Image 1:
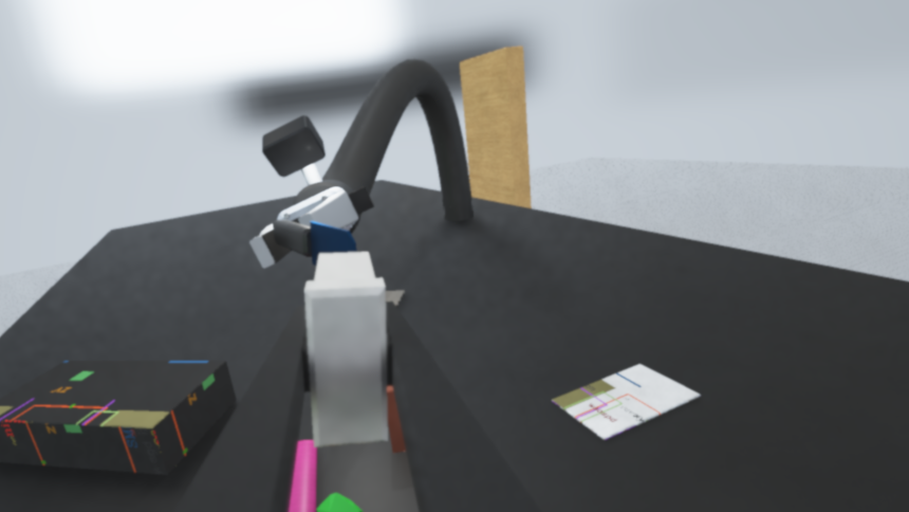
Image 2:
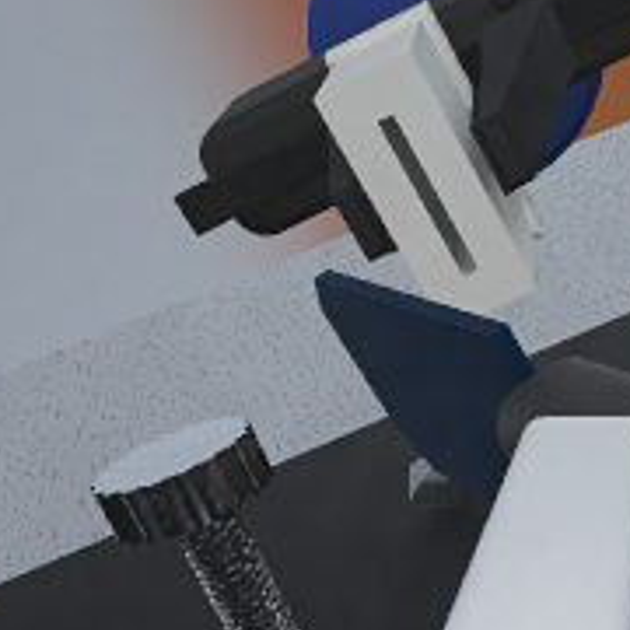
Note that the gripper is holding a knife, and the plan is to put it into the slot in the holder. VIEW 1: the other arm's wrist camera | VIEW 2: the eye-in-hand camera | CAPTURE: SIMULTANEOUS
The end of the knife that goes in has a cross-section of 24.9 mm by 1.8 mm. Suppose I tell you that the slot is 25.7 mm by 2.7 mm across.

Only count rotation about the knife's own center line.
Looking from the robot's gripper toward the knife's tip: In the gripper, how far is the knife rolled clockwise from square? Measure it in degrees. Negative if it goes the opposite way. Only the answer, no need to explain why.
-28

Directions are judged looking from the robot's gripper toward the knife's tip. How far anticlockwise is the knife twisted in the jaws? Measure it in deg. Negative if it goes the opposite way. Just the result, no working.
28

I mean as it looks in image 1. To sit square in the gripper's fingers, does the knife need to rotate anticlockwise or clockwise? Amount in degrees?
anticlockwise, 28 degrees

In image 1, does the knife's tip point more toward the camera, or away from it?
toward

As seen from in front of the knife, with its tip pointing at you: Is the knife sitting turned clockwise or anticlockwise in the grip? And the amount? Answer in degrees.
clockwise, 28 degrees
